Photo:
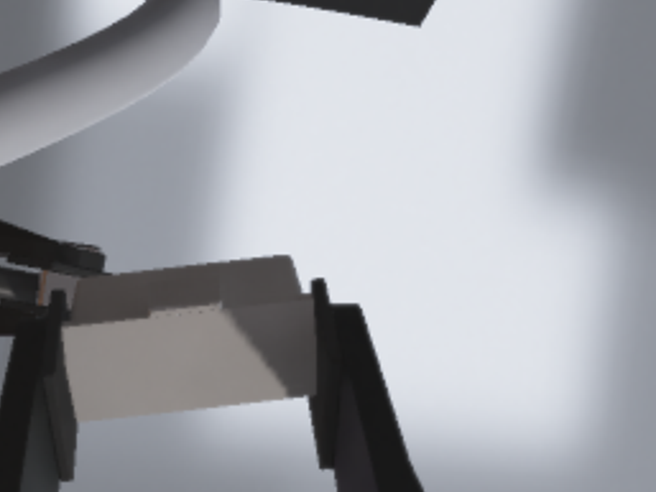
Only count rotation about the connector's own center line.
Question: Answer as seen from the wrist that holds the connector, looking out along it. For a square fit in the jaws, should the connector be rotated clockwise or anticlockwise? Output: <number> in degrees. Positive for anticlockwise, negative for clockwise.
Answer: -4
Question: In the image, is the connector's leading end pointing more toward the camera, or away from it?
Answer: away
